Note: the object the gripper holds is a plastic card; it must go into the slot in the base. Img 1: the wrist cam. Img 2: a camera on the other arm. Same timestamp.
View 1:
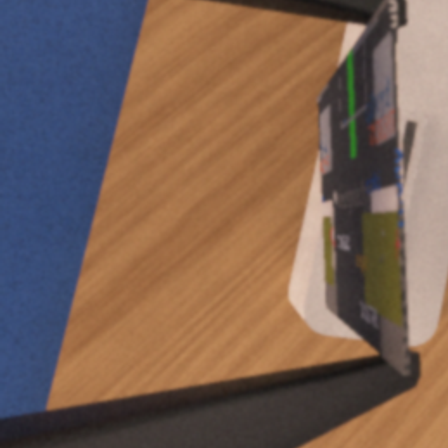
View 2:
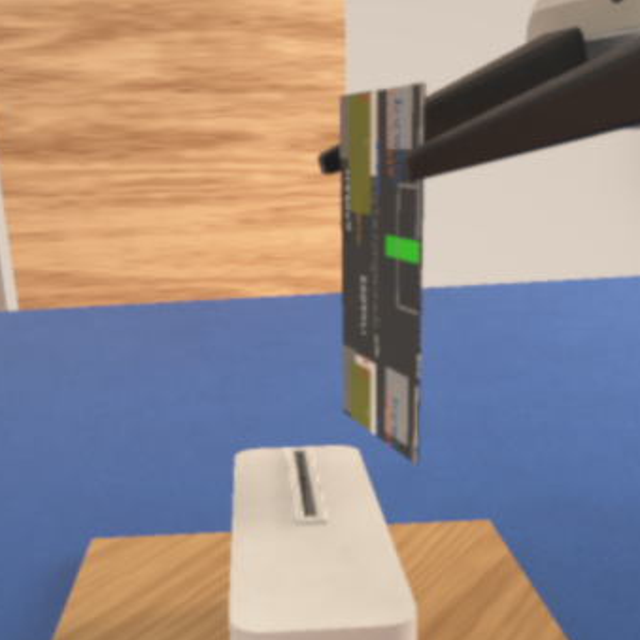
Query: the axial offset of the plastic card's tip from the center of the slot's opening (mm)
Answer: 11 mm
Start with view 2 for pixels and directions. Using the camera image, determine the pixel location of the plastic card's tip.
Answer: (377, 436)
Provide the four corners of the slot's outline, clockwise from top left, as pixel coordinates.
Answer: (294, 449), (304, 449), (317, 515), (304, 516)
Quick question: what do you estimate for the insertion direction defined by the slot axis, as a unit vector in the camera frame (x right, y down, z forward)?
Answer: [0.02, 0.92, 0.39]
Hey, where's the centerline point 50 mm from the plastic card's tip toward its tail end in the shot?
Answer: (377, 246)
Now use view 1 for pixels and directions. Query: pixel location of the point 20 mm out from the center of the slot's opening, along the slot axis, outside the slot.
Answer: (410, 215)
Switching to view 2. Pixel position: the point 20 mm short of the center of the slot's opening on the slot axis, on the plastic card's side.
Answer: (302, 408)
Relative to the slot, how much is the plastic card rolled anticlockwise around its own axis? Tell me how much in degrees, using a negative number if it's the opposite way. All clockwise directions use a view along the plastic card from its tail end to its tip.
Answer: 13.9
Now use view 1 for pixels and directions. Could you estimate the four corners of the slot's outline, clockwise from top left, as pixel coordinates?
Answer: (407, 119), (418, 122), (378, 315), (366, 313)
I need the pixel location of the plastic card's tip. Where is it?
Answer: (323, 202)
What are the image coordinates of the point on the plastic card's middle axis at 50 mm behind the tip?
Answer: (356, 194)
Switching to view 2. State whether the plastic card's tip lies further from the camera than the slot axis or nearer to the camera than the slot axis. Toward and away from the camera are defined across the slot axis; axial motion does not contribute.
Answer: further
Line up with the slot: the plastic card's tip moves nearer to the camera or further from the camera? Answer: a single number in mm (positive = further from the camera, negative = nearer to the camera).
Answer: -3
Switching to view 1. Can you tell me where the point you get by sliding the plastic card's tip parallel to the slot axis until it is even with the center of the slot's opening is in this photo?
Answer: (318, 203)
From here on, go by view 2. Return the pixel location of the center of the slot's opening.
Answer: (304, 479)
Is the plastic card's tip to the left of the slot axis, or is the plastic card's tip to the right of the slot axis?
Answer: right
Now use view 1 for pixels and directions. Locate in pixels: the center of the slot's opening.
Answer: (393, 216)
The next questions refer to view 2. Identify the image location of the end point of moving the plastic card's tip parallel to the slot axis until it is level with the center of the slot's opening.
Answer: (377, 474)
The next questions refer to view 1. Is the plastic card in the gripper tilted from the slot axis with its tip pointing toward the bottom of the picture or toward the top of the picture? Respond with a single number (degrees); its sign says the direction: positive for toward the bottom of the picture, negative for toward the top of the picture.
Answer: 0.0
